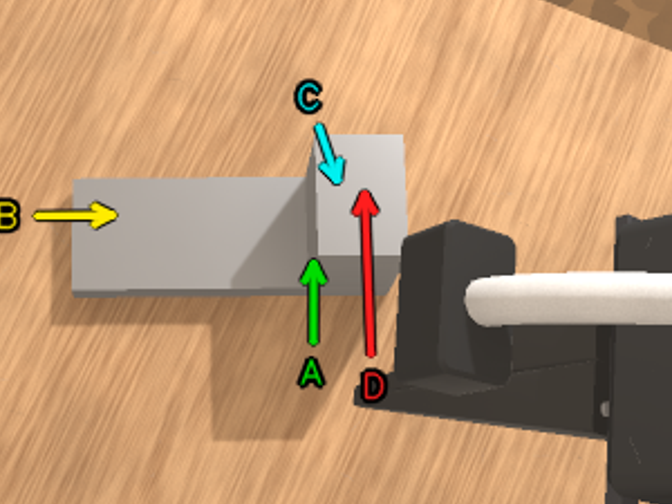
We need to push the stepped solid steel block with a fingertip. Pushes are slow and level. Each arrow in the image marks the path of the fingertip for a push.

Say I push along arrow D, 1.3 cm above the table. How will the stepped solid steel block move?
It slides, and turns counterclockwise by about 35° (seen from above).
